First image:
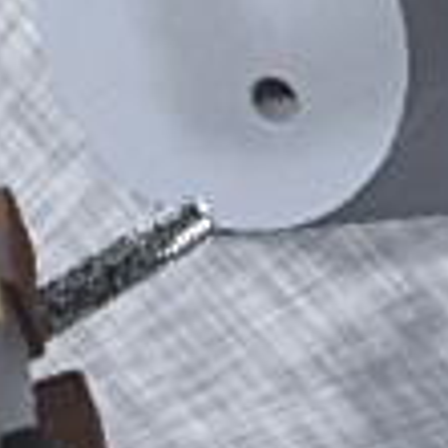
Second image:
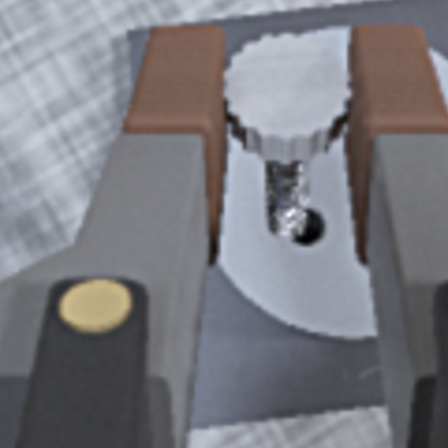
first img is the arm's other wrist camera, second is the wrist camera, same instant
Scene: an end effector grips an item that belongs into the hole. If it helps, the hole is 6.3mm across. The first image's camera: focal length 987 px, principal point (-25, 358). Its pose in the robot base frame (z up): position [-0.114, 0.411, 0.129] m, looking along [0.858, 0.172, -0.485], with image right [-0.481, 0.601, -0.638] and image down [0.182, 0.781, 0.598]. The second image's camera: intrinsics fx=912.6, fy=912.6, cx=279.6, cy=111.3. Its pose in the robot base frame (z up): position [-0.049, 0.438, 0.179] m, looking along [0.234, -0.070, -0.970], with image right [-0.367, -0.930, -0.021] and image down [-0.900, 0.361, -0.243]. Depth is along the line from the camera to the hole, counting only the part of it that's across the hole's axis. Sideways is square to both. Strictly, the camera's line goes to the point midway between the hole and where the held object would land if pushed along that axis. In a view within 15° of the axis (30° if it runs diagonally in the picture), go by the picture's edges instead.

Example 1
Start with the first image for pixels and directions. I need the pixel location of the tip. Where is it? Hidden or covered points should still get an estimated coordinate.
(199, 217)
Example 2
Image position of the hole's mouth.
(273, 102)
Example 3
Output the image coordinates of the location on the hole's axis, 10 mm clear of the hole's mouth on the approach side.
(232, 142)
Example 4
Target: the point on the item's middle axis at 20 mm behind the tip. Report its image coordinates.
(57, 306)
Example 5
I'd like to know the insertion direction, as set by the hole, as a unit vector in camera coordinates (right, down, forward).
[0.64, -0.60, 0.48]
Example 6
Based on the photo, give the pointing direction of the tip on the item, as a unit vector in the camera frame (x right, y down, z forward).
[0.83, -0.51, 0.23]
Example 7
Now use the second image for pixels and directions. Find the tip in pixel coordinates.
(285, 220)
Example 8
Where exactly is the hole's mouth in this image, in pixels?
(305, 227)
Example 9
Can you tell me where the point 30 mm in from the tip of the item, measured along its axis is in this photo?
(286, 105)
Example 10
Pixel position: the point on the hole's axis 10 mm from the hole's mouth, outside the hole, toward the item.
(306, 219)
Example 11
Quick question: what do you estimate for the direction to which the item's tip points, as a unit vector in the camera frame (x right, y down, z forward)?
[0.00, 0.54, 0.84]
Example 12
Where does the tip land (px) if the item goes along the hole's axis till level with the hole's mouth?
(287, 237)
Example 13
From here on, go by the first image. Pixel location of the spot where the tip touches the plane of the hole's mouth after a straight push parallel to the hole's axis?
(291, 124)
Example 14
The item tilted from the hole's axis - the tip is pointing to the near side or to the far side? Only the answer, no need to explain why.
near side
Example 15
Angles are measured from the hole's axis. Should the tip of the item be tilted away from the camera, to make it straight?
Yes
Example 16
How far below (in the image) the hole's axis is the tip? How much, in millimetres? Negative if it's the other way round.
3.5
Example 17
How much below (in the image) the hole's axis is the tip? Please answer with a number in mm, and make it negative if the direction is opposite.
3.5
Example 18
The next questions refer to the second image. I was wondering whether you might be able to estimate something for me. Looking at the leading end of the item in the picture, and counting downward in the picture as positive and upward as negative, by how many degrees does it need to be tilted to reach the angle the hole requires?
-18.7°
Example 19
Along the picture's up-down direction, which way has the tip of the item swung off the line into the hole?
Downward
